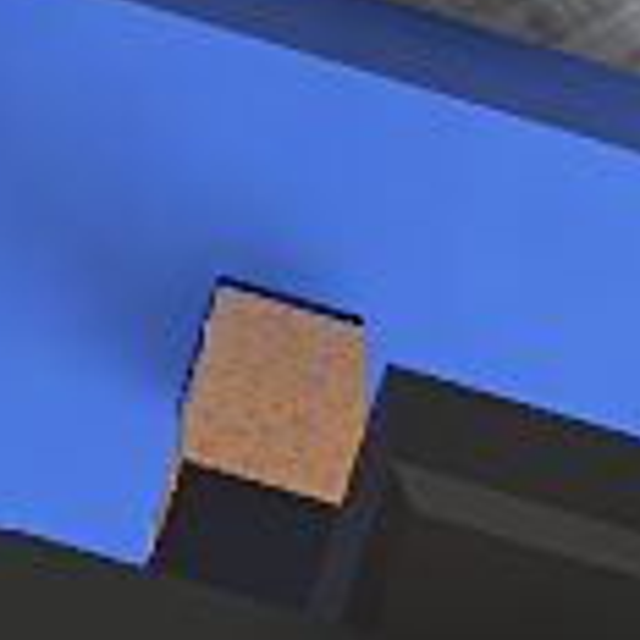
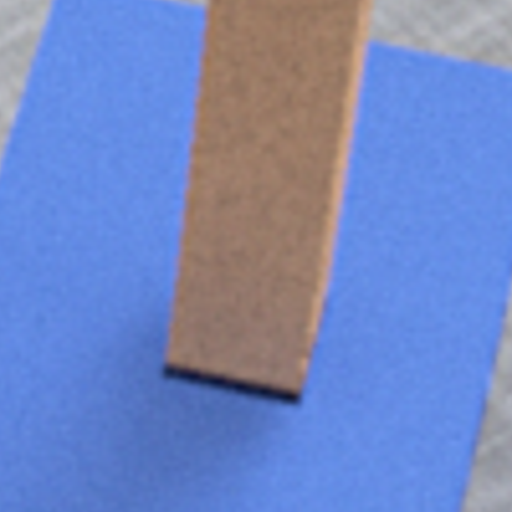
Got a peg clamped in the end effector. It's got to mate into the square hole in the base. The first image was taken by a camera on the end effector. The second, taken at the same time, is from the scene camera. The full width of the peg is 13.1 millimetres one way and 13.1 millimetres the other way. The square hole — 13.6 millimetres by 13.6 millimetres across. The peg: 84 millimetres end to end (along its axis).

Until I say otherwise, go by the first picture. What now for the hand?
It's lined up and straight, so slide it straight in.
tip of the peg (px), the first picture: (269, 374)
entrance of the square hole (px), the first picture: (269, 366)
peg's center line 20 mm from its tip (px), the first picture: (259, 454)
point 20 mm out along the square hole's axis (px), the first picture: (260, 444)
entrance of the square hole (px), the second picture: (244, 337)
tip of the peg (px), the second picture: (247, 324)
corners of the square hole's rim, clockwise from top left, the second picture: (191, 269), (327, 298), (299, 407), (160, 376)
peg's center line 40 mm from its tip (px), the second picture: (285, 50)
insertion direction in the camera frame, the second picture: [0.00, 0.57, 0.82]
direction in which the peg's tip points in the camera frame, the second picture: [0.00, 0.57, 0.82]
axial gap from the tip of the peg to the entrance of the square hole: 2 mm
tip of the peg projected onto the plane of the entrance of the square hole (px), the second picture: (245, 337)
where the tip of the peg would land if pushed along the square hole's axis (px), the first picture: (270, 367)
